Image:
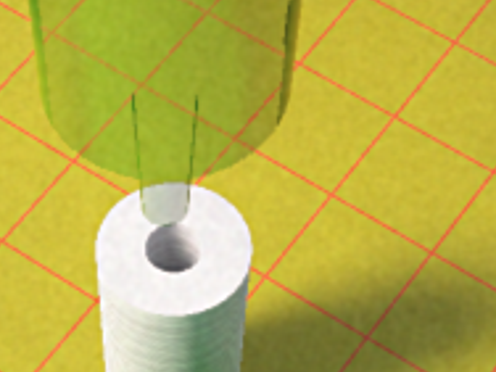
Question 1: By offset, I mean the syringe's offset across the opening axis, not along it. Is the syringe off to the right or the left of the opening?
It's off to the left.
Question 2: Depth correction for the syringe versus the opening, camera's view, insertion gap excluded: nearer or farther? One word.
farther
